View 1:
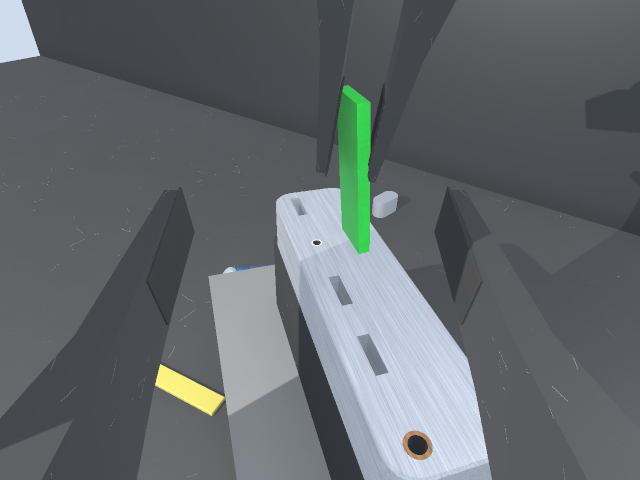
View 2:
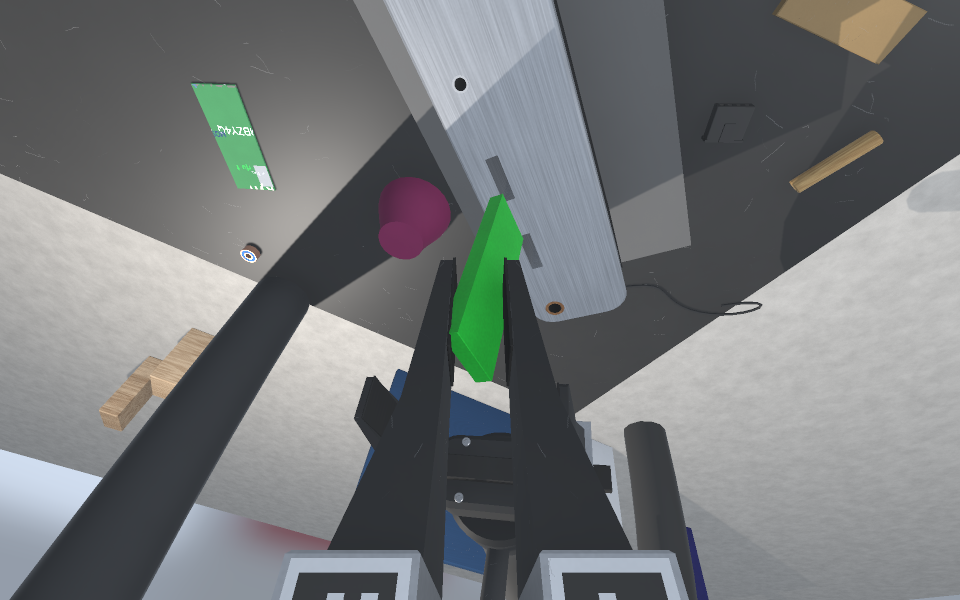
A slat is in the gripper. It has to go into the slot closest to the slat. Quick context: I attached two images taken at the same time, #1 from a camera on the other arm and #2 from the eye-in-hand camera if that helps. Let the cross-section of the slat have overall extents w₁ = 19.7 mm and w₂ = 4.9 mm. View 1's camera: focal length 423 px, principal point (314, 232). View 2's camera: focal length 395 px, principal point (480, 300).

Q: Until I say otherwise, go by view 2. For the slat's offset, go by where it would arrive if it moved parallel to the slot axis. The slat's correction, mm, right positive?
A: -4.9 mm
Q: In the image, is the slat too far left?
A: No
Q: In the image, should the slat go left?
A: Yes
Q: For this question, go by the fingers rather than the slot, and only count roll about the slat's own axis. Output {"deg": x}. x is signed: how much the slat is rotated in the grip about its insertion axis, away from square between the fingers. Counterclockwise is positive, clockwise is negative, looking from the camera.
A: {"deg": 25.5}
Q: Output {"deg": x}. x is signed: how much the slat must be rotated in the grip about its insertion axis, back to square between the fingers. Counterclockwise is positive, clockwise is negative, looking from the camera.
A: {"deg": -25.5}
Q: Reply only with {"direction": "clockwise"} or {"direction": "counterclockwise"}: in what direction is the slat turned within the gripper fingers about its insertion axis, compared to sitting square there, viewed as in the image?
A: {"direction": "counterclockwise"}
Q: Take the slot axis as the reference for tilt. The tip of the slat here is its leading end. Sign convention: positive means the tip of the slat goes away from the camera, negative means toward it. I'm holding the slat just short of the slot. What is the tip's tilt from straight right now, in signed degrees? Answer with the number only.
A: -2.5
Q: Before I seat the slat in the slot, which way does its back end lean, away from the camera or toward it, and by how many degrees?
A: Away from the camera, by 2.5 degrees.
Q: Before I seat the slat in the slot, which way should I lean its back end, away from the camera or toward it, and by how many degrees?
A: Toward the camera, by 2.5 degrees.
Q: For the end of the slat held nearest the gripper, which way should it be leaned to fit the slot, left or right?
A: right
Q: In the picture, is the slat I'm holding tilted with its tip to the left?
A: No
